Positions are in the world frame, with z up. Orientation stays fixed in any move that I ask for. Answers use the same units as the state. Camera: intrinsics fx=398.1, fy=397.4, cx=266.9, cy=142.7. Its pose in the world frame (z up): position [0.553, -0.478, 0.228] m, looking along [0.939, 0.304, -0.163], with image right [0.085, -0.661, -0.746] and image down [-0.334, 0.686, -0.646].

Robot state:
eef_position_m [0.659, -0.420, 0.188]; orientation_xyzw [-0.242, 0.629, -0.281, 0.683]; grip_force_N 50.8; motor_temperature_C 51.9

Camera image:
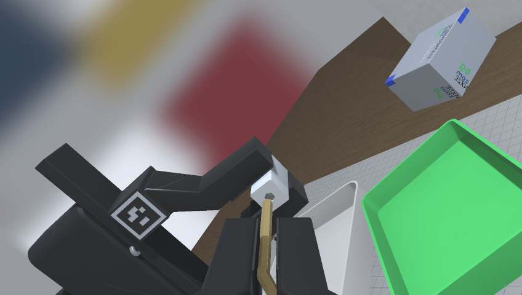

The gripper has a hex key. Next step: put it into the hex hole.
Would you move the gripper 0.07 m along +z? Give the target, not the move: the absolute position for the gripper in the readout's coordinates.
[0.659, -0.420, 0.258]
